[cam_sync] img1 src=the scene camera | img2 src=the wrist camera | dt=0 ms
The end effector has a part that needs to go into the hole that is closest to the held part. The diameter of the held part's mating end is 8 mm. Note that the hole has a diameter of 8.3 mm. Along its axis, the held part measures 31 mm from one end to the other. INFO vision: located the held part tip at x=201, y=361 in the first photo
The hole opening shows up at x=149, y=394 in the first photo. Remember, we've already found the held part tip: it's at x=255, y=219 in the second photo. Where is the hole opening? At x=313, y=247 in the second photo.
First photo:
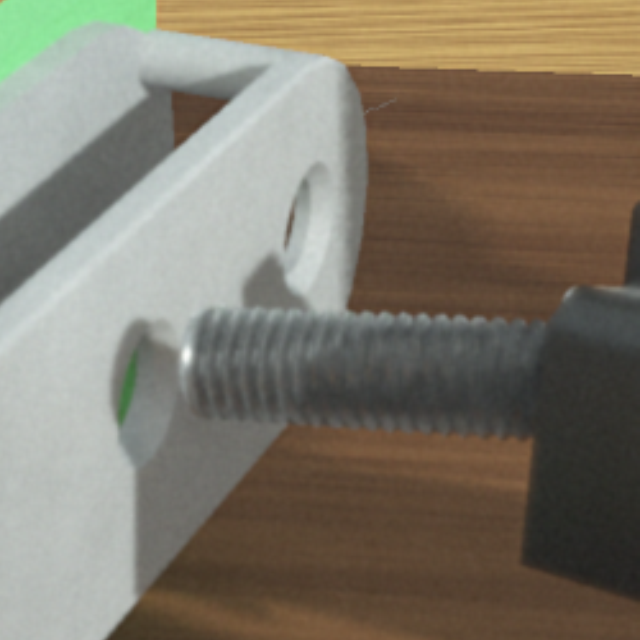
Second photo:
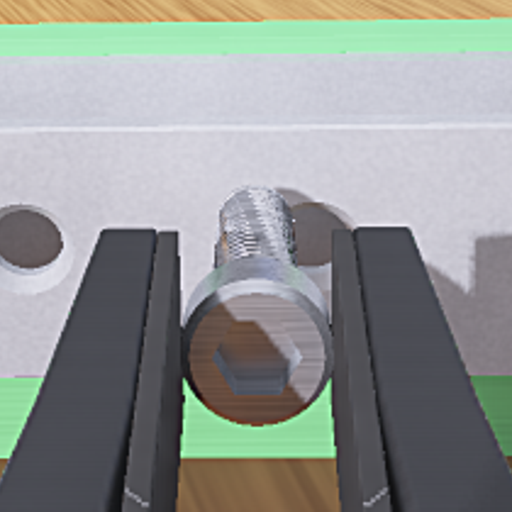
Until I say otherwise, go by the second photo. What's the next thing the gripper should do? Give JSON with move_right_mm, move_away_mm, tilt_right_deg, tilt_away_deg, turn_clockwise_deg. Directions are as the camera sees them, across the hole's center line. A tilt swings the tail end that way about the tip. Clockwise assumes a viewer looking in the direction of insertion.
{"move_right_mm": 6.1, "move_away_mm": 7.4, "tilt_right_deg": -1, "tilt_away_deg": 9, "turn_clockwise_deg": 0}
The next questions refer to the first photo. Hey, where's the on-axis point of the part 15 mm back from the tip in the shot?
x=411, y=373
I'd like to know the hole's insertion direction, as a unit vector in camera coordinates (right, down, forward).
[-0.86, -0.16, 0.48]
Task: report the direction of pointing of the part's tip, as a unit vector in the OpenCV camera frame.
[-0.85, -0.01, 0.53]
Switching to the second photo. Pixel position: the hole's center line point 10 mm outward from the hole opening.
x=317, y=298
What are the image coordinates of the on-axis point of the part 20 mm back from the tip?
x=256, y=298
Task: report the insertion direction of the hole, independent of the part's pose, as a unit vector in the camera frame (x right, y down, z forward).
[0.02, -0.28, 0.96]
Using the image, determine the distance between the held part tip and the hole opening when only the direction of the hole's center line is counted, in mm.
6.7
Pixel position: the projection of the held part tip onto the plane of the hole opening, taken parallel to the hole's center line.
x=254, y=189
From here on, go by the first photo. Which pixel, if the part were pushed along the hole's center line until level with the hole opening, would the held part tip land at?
x=113, y=342
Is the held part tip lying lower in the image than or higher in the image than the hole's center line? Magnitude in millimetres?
3.1 mm higher
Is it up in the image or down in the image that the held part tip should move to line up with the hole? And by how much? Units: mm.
3.1 mm down
